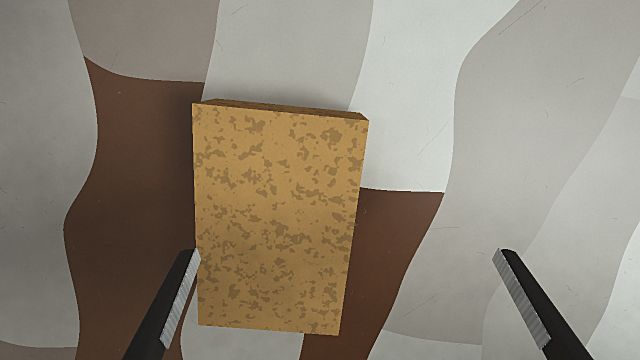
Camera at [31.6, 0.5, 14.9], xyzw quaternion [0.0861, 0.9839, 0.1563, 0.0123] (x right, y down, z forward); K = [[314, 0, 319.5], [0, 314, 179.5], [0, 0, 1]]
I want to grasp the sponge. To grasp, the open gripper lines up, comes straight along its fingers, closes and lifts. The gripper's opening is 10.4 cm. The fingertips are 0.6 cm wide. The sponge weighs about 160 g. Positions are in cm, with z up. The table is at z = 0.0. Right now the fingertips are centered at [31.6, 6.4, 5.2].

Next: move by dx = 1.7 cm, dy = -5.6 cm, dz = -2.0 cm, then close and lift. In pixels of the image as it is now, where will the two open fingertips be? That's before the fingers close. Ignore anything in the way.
[129, 95] and [417, 96]

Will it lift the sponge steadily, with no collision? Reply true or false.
false

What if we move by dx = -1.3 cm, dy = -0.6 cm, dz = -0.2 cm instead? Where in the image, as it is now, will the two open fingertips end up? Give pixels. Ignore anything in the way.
[232, 230] and [529, 230]
